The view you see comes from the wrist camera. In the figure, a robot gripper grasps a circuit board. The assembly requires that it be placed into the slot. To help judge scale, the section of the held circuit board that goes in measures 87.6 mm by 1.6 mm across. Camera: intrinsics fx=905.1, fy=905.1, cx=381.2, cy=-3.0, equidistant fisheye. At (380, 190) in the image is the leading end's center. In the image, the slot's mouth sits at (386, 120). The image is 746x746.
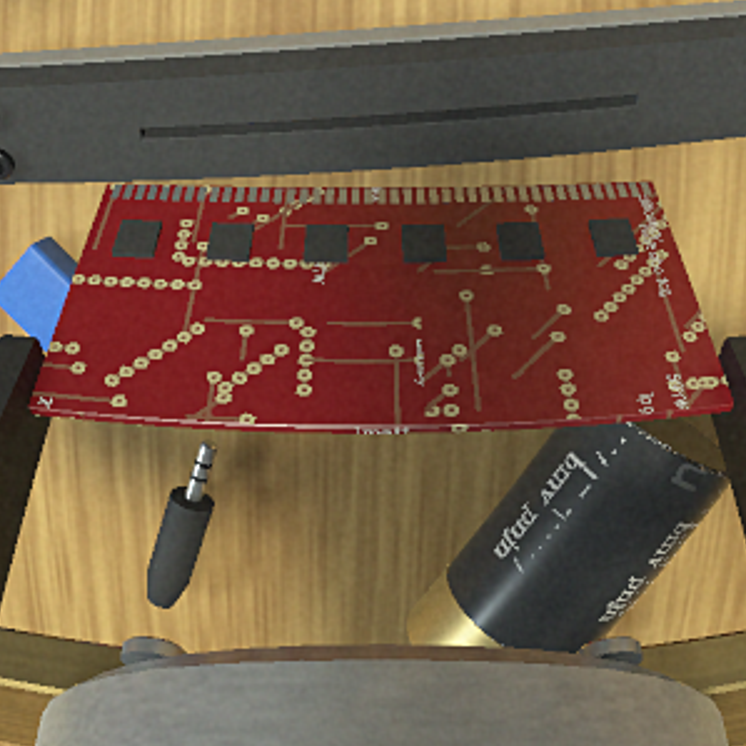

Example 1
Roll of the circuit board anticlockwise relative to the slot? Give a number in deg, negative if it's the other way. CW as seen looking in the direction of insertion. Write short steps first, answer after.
Across its leading end, its midline runs from (121, 186) to (638, 184)
Matched to the slot, that would run from (125, 202) to (641, 168)
So it's rolled about 5° clockwise
Answer: -5
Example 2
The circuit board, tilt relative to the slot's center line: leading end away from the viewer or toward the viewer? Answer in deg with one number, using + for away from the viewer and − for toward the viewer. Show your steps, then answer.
Leading end at (380, 190)
30 mm back along its center line: (381, 334)
If it were straight, that would be at (380, 331)
The difference has a component of 2.9 px away from the viewer
At about 5.04 px/mm, that's 2.9 / 5.04 = 0.6 mm
Its tail end leans asin(0.6 / 30) = 1° that way, so its leading end points toward the viewer
Answer: -1
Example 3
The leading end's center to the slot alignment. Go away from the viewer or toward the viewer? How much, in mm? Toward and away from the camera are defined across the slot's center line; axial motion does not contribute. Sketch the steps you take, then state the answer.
Leading end at (380, 190), slot at (386, 120)
Gap along the axis ≈ 18.1 mm
Pushed straight in, it lands at (380, 125)
Its miss has a component of 4.6 px away from the viewer
Scale that way ≈ 4.76 px/mm
Offset = 4.6 / 4.76 = 1.0 mm
Answer: toward, 1.0 mm
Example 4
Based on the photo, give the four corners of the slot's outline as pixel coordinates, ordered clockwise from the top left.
(147, 129), (629, 96), (628, 106), (149, 139)
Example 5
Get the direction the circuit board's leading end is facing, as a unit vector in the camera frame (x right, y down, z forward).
[-0.01, -0.46, 0.89]
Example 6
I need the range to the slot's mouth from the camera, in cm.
15.7 cm
